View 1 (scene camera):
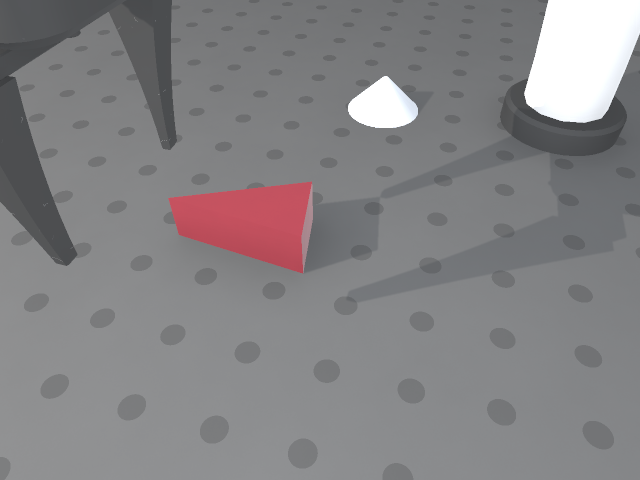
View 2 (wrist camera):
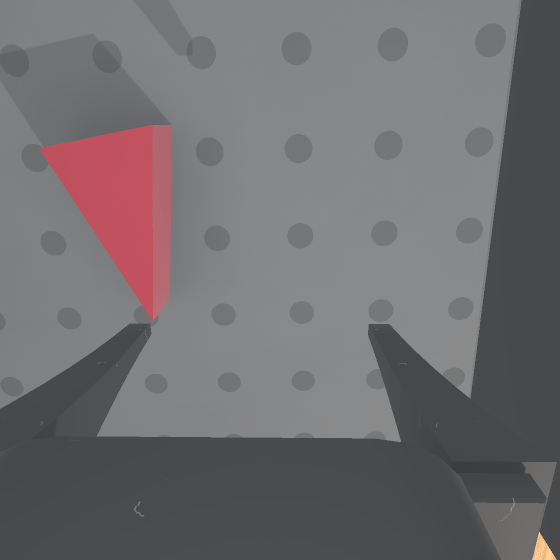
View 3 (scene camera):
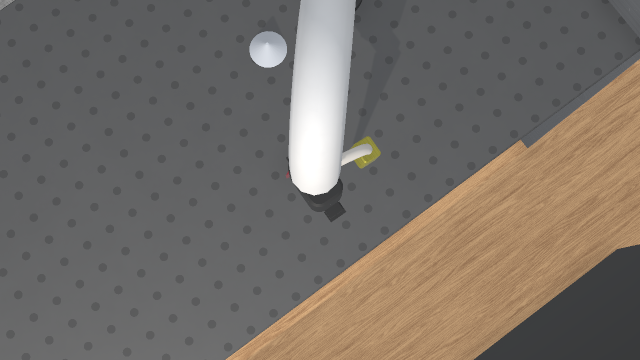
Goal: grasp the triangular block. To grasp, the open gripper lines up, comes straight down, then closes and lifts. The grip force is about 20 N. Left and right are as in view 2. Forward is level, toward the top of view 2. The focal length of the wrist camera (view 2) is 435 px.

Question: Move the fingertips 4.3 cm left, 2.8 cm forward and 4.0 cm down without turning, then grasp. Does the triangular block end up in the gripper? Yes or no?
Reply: No

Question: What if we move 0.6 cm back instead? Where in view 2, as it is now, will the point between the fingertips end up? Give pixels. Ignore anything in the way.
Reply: [259, 345]

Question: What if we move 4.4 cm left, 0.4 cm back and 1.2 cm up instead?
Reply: [119, 355]

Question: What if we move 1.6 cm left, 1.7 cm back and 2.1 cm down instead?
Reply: [223, 344]

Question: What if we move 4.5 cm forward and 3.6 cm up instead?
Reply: [245, 216]
